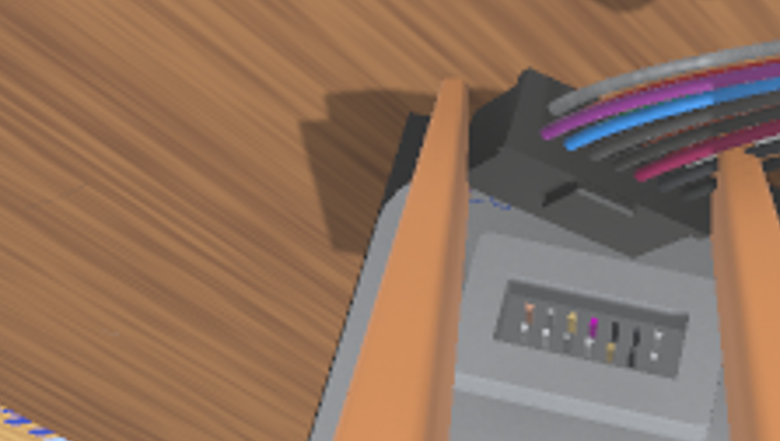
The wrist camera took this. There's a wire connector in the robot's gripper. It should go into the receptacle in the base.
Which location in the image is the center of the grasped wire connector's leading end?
(553, 185)
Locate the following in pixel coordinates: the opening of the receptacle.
(591, 326)
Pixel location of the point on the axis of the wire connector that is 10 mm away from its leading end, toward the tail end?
(597, 163)
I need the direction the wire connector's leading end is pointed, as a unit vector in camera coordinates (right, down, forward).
[-0.44, 0.33, 0.84]
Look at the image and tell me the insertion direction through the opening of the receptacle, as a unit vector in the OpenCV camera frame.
[0.00, 0.55, 0.84]
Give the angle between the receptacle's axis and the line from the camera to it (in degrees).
21.0
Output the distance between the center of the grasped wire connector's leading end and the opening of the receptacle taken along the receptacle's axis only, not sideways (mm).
29.9
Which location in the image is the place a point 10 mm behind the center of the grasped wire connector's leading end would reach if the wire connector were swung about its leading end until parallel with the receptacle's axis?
(551, 140)
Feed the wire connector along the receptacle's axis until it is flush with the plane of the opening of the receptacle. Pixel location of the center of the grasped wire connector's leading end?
(555, 299)
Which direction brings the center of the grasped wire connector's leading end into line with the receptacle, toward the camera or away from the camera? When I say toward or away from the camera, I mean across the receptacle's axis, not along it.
Toward
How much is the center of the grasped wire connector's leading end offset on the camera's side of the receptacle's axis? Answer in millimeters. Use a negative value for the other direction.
-3.1
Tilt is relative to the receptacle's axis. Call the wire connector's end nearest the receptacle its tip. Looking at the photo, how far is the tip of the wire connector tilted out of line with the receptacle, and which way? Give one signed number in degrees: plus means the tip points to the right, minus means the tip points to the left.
-25.7°
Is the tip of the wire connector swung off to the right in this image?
No.
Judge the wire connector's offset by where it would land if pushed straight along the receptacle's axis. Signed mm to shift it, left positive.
-4.0 mm
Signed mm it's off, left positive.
4.0 mm
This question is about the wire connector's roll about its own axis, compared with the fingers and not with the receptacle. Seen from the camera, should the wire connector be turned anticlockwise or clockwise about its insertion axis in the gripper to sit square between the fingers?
Anticlockwise
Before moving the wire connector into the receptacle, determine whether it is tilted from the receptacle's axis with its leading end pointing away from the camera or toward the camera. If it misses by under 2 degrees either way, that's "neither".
Away
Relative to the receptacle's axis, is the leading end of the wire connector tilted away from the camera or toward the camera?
Away
